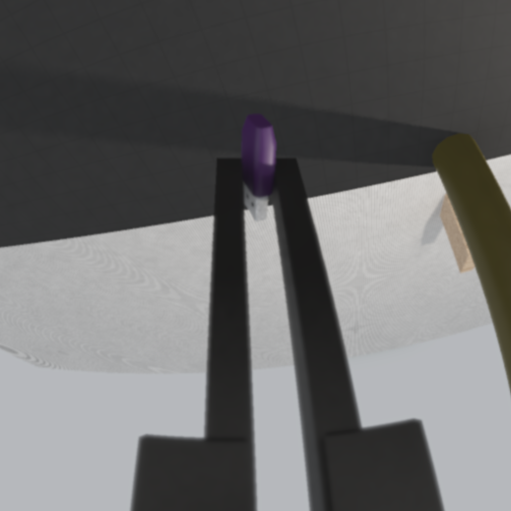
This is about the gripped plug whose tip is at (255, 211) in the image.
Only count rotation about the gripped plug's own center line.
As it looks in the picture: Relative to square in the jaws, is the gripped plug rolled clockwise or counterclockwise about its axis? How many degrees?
18.4° counterclockwise
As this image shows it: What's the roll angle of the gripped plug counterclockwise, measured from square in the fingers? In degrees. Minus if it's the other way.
+18.4
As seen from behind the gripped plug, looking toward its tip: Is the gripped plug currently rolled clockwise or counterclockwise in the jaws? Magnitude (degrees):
18.4° counterclockwise
